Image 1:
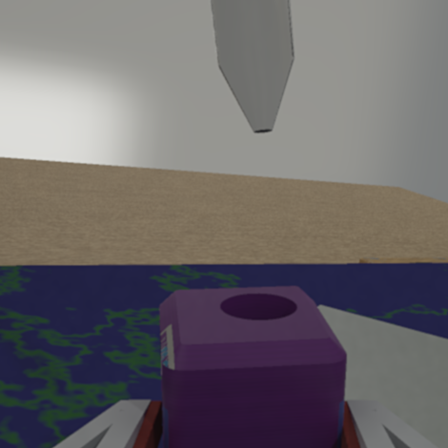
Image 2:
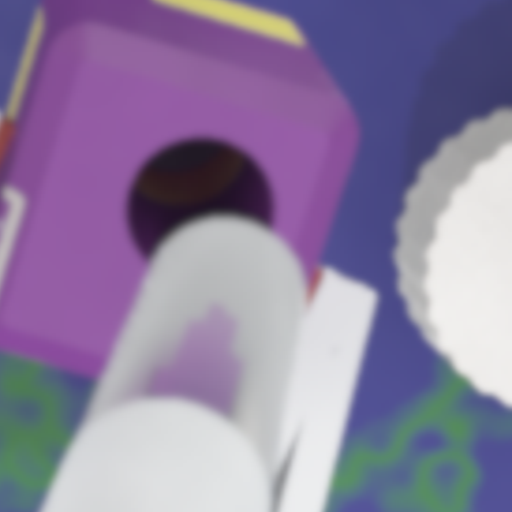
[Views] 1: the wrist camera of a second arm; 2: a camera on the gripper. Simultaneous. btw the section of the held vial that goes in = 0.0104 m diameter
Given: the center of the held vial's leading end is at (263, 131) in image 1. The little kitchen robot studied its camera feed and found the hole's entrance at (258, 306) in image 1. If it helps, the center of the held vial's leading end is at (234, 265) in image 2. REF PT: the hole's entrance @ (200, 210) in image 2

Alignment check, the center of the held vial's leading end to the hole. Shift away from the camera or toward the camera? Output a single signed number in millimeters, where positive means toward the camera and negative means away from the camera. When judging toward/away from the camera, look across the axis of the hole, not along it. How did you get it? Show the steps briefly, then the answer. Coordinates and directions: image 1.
Tip at (263, 131), hole at (258, 306)
Gap along the axis ≈ 25.3 mm
Pushed straight in, it lands at (260, 302)
Its miss has a component of 3.9 px away from the camera
Scale that way ≈ 2.33 px/mm
Offset = 3.9 / 2.33 = 1.7 mm
So: 1.7

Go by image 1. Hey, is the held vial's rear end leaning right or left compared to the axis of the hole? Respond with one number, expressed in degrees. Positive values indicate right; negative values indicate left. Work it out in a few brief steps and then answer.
Tip at (263, 131)
10 mm back along its center line: (255, 56)
If it were straight, that would be at (264, 56)
The difference has a component of 8.6 px left
At about 7.44 px/mm, that's 8.6 / 7.44 = 1.2 mm
Its rear end leans asin(1.2 / 10) = 7° that way, so its tip points right
So: -7

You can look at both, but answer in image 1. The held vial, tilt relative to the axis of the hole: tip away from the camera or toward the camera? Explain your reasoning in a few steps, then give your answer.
If it were straight, the held vial would be seen about 83° from end-on
It's seen about 80° from end-on
Its rear end leans 83 - 80 = 3° toward the camera, so its tip points away from the camera
So: Away
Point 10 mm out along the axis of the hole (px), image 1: (259, 240)
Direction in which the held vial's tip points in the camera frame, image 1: [0.10, 0.92, 0.37]
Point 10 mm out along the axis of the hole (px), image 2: (207, 238)
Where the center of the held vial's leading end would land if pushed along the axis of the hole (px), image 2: (212, 192)
